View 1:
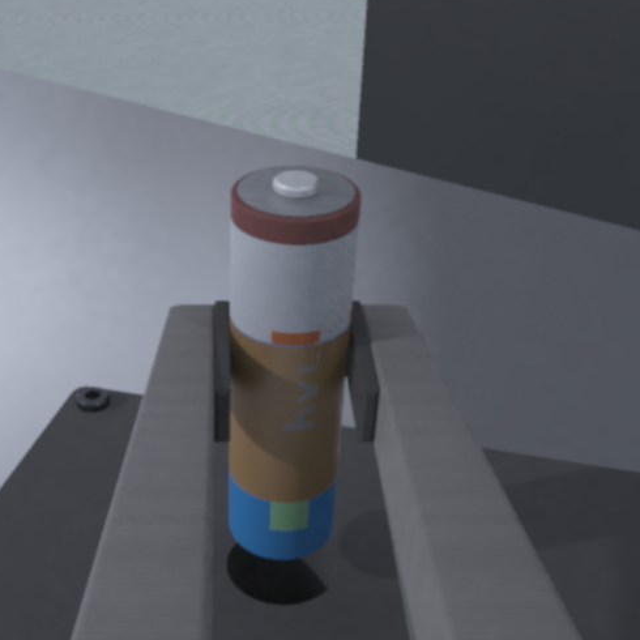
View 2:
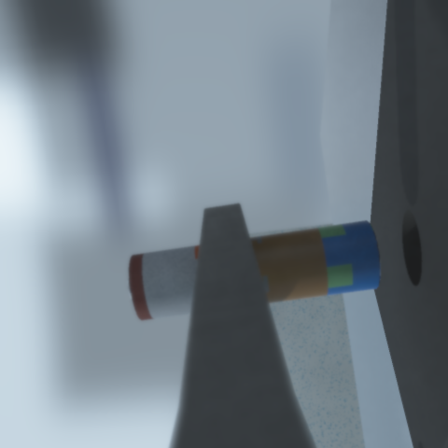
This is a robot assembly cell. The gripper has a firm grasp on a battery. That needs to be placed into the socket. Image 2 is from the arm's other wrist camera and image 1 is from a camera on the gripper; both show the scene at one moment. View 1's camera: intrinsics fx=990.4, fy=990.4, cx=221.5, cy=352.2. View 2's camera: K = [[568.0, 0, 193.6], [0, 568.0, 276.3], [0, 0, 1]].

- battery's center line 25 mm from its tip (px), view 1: (287, 375)
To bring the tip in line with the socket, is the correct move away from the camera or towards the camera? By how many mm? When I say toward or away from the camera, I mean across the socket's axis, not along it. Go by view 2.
0 mm
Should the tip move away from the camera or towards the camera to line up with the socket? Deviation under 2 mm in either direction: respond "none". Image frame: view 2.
none
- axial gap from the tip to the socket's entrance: 8 mm
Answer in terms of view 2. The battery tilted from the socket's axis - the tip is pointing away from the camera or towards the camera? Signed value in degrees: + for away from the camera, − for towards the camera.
+3
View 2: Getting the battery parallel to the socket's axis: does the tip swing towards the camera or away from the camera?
towards
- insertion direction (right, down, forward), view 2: [0.98, -0.11, -0.14]
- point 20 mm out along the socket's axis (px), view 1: (285, 451)
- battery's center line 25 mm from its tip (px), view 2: (251, 271)
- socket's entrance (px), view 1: (281, 564)
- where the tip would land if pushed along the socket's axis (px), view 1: (279, 565)
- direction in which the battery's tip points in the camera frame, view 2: [0.99, -0.14, -0.10]
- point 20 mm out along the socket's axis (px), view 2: (312, 259)
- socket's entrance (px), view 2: (411, 248)
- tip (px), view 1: (280, 523)
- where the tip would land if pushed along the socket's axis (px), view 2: (411, 249)
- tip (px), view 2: (372, 254)
